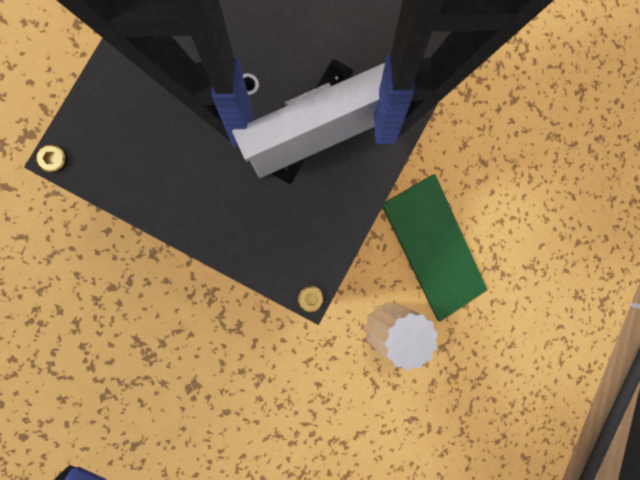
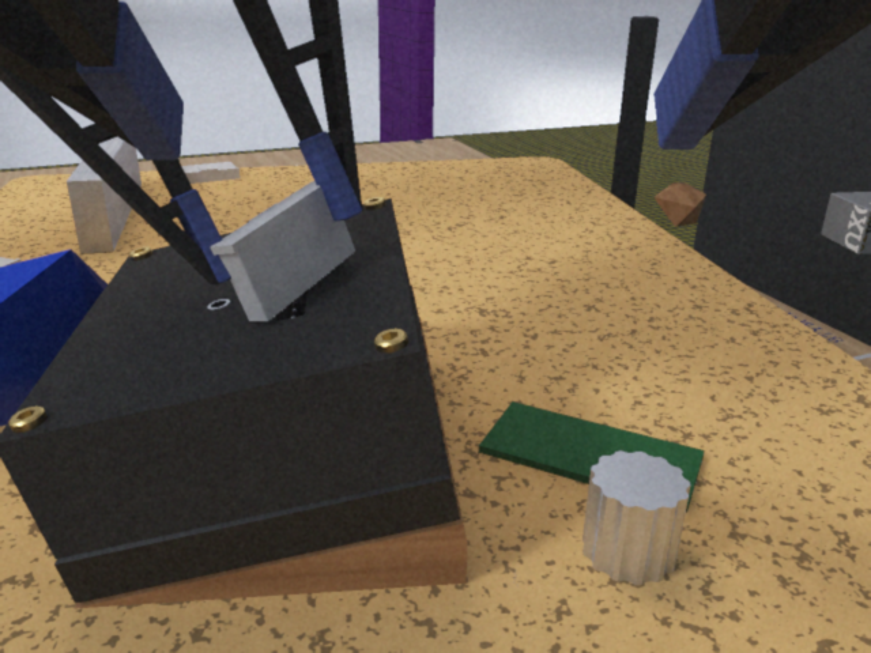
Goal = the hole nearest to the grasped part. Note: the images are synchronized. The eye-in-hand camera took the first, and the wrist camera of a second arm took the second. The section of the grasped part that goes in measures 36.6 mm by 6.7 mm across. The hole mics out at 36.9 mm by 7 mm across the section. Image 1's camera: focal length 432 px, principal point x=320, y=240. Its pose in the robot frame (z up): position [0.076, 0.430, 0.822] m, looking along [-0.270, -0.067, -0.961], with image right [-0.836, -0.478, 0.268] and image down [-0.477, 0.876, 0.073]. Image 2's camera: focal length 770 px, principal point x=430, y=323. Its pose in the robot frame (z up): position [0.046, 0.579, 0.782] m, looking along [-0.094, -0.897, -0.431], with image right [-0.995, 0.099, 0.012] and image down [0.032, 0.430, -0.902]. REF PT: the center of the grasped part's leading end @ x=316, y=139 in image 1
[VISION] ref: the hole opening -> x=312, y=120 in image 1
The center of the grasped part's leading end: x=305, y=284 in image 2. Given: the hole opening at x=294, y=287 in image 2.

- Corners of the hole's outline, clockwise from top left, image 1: x=332, y=57, x=354, y=70, x=290, y=185, x=268, y=172
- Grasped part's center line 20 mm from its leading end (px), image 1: x=315, y=110
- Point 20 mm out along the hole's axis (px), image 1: x=318, y=95
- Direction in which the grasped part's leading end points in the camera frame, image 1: [-0.01, 0.10, 1.00]
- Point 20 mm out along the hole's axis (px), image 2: x=273, y=214
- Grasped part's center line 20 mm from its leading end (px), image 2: x=275, y=211
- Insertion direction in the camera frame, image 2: [0.19, 0.88, 0.44]
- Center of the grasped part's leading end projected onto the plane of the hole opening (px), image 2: x=307, y=291
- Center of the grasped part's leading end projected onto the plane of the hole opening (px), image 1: x=315, y=141
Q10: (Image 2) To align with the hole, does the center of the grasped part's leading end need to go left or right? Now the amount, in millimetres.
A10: Left, 2.9 mm
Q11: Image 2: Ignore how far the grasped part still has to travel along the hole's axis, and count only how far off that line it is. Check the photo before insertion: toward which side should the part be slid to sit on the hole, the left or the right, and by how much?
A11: The left, 2.9 mm
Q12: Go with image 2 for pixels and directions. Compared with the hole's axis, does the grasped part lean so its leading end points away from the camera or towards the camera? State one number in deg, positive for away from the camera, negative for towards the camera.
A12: -2
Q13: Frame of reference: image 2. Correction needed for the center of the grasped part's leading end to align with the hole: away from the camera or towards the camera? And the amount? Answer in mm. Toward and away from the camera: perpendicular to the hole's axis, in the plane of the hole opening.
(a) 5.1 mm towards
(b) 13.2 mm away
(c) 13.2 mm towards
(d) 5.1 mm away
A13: d
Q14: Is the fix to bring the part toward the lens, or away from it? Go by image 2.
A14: Away from the lens, 5.1 mm.
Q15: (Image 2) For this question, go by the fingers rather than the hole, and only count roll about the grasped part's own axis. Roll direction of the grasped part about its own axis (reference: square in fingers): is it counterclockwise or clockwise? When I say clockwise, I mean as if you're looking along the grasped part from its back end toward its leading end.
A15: Counterclockwise
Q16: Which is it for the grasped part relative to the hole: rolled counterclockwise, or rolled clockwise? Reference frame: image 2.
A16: Clockwise
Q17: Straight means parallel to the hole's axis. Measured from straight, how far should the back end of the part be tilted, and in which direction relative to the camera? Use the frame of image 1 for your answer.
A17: 3°, toward the camera
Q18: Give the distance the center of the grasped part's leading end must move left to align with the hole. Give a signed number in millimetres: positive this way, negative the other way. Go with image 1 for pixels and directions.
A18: +2.6
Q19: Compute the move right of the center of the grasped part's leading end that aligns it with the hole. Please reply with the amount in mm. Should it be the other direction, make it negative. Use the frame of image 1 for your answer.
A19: -2.6
